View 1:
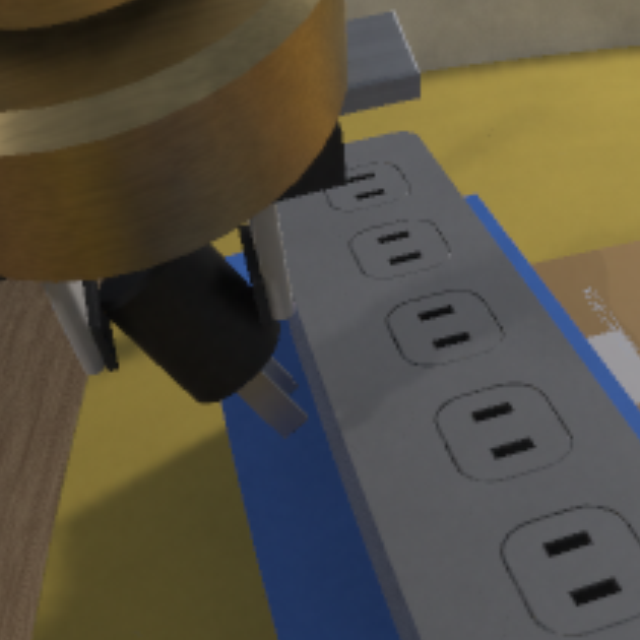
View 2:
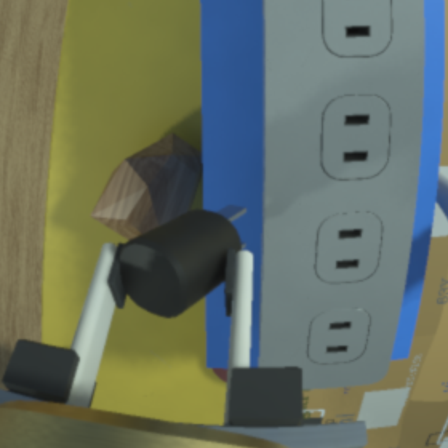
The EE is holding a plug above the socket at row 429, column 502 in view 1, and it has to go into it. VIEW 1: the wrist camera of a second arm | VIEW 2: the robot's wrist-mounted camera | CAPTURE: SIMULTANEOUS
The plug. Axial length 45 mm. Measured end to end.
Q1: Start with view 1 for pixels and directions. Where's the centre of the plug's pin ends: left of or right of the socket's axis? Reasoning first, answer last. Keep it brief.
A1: Tip at (292, 411), socket at (502, 429)
Gap along the axis ≈ 7.7 mm
Pushed straight in, it lands at (299, 441)
Its miss has a component of 201.3 px left
Scale that way ≈ 4.96 px/mm
Offset = 201.3 / 4.96 = 40.6 mm
Answer: Left
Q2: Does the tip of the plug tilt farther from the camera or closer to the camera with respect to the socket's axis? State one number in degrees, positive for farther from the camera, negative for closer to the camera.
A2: 1
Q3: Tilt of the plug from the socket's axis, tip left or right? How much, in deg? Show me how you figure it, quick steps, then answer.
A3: Tip at (292, 411)
30 mm back along its center line: (193, 313)
If it were straight, that would be at (260, 282)
The difference has a component of 72.6 px left
At about 5.3 px/mm, that's 72.6 / 5.3 = 13.7 mm
Its tail end leans asin(13.7 / 30) = 27° that way, so its tip points right
Answer: Right, 27 deg
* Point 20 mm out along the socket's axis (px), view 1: (492, 346)
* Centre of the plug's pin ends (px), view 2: (238, 225)
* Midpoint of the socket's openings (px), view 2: (348, 249)
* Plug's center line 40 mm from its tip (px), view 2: (161, 273)
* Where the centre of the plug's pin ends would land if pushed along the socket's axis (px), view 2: (239, 215)
